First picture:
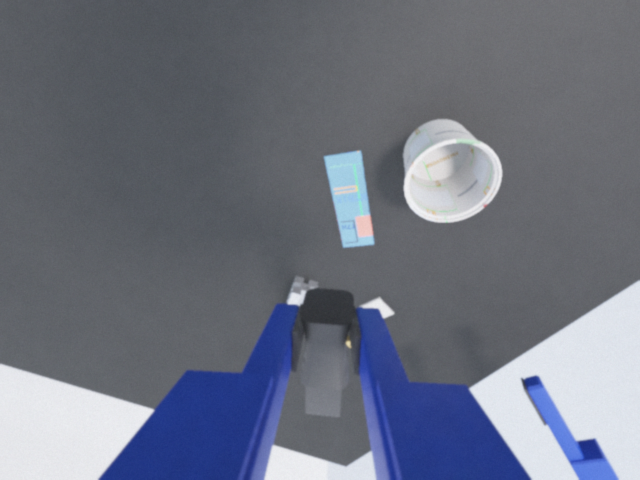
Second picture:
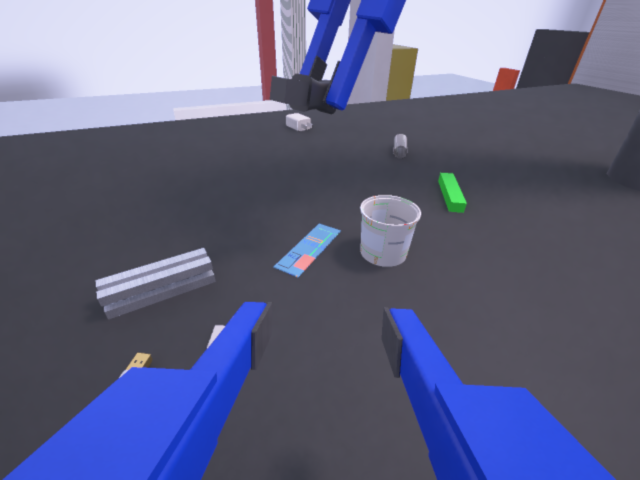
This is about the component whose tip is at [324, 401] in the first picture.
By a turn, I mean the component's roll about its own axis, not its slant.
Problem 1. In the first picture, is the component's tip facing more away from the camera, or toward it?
Away

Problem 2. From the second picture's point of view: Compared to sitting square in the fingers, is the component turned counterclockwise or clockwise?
Counterclockwise
